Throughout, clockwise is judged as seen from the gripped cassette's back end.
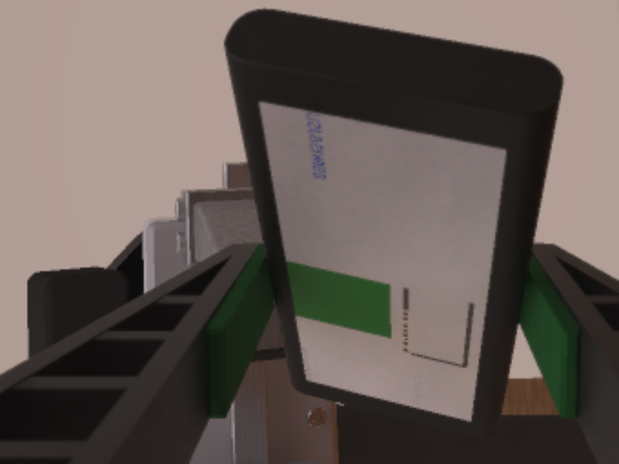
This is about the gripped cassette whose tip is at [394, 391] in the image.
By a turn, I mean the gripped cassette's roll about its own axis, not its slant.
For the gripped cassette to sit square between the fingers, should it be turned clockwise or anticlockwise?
anticlockwise
